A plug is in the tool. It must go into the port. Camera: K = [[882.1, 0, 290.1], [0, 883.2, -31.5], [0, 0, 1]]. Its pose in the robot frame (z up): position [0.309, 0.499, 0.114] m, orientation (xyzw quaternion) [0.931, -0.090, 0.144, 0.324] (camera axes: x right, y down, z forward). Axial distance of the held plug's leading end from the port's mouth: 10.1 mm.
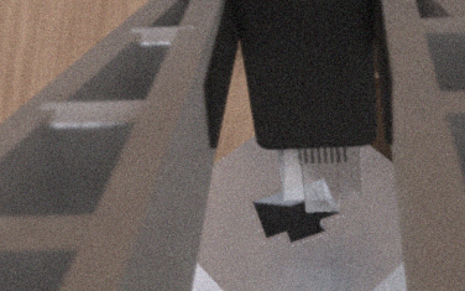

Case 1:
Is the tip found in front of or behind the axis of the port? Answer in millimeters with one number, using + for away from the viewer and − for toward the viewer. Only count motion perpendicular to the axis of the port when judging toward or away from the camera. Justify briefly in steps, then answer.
Tip at (323, 182), port at (295, 207)
Gap along the axis ≈ 10.1 mm
Pushed straight in, it lands at (326, 222)
Its miss has a component of 17.6 px toward the viewer
Scale that way ≈ 5.31 px/mm
Offset = 17.6 / 5.31 = 3.3 mm
=> -3.3

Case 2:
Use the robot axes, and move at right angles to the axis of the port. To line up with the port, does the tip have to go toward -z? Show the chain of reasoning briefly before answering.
Move to the right ≈ -4.6 mm, along [0.96, 0.00, 0.26]
Move away from the viewer ≈ 3.3 mm, along [0.26, 0.00, -0.96]
z: -4.6 × 0.26 + 3.3 × -0.96 = -4.4 mm
=> Yes

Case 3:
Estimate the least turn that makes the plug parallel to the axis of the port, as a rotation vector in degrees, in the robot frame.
[1, 0, 0]

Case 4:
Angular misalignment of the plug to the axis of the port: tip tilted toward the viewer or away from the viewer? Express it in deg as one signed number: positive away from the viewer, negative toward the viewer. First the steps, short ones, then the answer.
Tip at (323, 182)
30 mm back along its center line: (308, 34)
If it were straight, that would be at (311, 37)
The difference has a component of 3.2 px away from the viewer
At about 5.32 px/mm, that's 3.2 / 5.32 = 0.6 mm
Its back end leans asin(0.6 / 30) = 1° that way, so its tip points toward the viewer
=> -1

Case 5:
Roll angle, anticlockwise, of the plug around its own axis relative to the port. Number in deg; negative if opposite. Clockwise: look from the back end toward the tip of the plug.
-20

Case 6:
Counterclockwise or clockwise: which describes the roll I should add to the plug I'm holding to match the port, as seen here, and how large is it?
Counterclockwise, 20°.

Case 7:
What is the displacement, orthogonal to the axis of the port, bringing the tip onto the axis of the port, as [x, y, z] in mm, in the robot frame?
[-3.6, 0.0, -4.4]
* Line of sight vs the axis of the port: 36 degrees
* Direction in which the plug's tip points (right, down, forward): [0.08, 0.79, 0.61]
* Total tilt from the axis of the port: 1 degree
